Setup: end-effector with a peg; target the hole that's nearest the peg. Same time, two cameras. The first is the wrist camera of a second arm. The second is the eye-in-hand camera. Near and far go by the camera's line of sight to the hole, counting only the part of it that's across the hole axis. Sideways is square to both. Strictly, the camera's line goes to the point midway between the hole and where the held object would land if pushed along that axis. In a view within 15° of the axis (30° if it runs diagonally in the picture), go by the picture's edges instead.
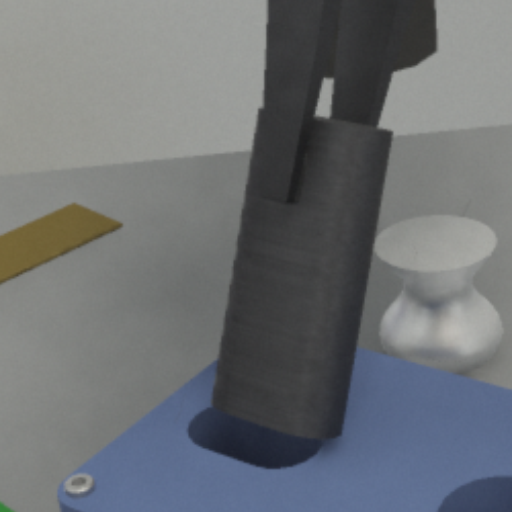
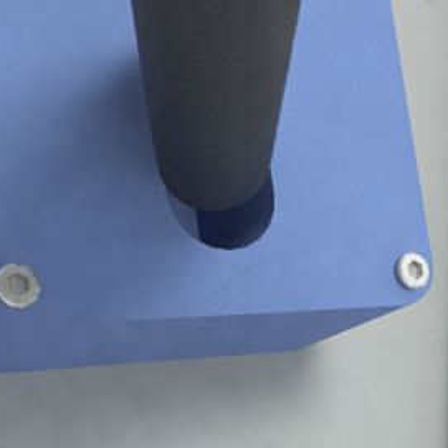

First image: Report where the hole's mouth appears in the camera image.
(254, 433)

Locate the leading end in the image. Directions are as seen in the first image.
(275, 417)

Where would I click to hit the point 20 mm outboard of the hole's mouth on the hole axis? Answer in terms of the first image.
(244, 353)

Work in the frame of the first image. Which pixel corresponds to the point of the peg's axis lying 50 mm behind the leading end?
(314, 186)

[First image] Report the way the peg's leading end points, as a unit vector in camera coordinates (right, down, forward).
[-0.16, 0.98, 0.09]

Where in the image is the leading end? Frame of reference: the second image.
(206, 114)

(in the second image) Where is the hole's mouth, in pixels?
(215, 151)

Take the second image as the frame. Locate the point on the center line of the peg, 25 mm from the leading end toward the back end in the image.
(206, 24)

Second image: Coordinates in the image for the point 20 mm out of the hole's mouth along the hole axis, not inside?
(277, 91)

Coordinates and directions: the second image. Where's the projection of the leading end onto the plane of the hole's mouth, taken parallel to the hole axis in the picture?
(196, 125)

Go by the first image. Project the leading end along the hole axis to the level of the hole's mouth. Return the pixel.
(277, 432)

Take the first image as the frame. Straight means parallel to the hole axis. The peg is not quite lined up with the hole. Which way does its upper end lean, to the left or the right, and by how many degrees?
To the right, 16°

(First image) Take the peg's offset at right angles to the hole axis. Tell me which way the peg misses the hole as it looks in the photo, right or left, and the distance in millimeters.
Right, 4.9 millimeters

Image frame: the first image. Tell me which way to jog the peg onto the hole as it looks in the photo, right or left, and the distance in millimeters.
Left, 4.9 millimeters

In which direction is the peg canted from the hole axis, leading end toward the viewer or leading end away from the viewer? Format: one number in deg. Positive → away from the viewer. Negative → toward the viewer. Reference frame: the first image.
-18

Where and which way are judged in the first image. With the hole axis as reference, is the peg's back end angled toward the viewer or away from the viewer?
Away

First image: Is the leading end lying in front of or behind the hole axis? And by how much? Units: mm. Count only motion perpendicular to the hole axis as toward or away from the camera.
In front, 0.6 mm

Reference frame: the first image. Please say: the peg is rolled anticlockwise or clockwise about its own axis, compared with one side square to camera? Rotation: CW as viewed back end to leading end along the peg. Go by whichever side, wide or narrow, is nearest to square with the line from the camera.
Clockwise

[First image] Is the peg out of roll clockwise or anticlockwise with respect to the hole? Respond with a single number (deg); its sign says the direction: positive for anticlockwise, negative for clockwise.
1

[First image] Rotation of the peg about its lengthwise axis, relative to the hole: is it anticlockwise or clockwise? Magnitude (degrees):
Anticlockwise, 1°
